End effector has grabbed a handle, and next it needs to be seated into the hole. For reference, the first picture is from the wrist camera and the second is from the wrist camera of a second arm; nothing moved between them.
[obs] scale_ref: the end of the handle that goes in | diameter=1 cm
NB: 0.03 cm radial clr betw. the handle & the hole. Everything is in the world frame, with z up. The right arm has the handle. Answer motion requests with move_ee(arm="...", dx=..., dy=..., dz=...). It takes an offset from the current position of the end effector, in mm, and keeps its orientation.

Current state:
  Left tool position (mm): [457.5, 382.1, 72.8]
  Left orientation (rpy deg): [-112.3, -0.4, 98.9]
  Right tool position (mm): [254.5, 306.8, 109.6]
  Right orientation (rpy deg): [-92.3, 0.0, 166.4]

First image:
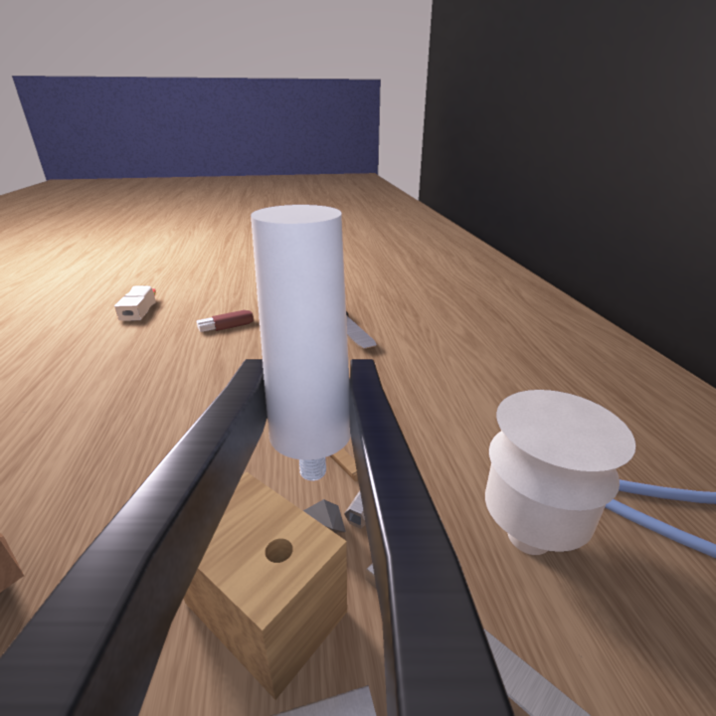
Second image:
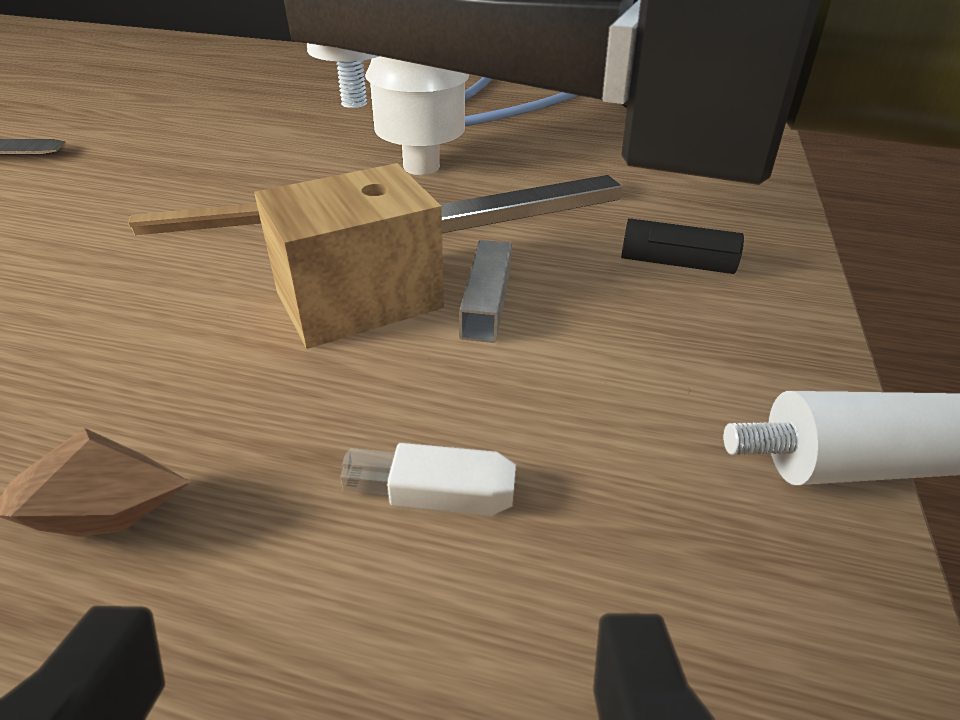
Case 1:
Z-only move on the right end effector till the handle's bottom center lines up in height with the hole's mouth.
move_ee(arm="right", dx=0.0, dy=0.0, dz=-26.8)

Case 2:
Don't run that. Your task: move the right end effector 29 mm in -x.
move_ee(arm="right", dx=-29.0, dy=0.0, dz=0.0)
